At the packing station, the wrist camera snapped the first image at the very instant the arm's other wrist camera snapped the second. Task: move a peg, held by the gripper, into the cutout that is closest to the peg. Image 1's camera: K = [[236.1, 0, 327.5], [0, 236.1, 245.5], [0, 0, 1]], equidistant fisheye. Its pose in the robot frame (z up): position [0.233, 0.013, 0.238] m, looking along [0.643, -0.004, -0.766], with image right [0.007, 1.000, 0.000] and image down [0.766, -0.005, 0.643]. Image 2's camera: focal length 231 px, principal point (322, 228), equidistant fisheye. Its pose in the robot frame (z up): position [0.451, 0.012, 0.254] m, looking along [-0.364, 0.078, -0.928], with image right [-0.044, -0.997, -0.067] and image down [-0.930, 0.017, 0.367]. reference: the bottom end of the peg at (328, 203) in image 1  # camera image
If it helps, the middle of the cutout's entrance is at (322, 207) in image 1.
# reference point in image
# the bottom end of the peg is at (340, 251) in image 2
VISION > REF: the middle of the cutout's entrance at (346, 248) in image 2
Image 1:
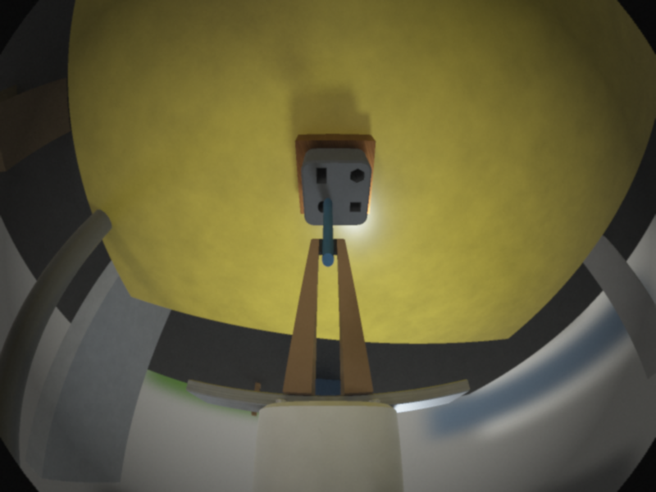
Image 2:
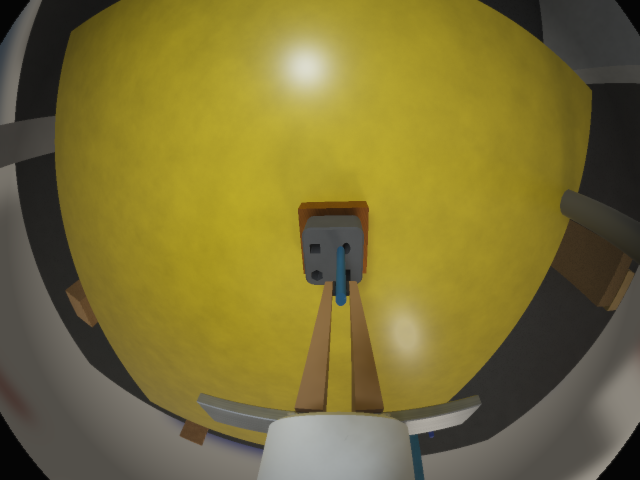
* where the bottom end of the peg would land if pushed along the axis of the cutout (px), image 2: (340, 251)
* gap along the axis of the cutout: 0.1 mm
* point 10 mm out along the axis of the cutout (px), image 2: (346, 253)
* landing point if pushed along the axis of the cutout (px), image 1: (328, 203)
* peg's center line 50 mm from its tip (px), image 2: (340, 279)
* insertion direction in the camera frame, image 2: [0.07, -0.37, 0.93]
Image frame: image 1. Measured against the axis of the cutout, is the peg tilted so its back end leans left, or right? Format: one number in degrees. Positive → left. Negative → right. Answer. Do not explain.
0.0
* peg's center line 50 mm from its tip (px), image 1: (328, 236)
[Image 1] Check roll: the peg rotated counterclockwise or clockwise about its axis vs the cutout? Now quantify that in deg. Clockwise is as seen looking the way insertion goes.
clockwise, 0.4°
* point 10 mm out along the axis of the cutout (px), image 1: (322, 212)
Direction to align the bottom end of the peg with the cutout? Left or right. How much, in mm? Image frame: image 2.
right, 5.6 mm
